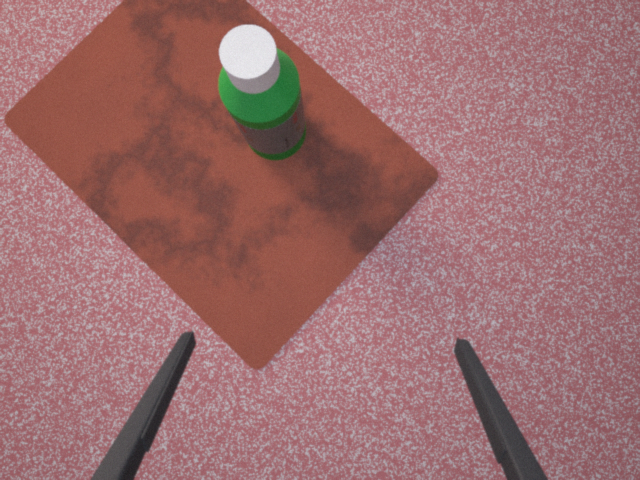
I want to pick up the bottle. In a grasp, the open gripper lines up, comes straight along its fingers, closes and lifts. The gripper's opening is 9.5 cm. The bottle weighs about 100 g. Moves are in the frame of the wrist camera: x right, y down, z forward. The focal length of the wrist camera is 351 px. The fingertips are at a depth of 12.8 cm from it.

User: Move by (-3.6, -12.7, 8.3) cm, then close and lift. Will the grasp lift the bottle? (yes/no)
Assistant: yes

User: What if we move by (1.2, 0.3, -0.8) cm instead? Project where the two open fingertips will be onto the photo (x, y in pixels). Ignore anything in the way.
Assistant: (220, 352) and (498, 360)

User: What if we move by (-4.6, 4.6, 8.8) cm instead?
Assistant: (171, 371) and (324, 376)

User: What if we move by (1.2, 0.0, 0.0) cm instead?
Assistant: (226, 337) and (487, 344)
